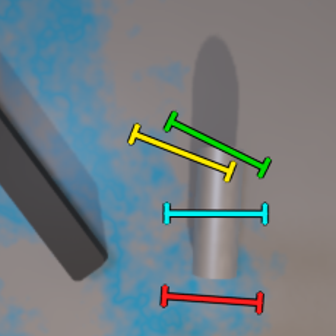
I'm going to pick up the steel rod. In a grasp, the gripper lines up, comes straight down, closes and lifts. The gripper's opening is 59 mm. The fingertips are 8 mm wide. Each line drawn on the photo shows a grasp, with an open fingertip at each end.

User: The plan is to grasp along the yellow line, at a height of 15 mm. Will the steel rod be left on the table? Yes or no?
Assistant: Yes
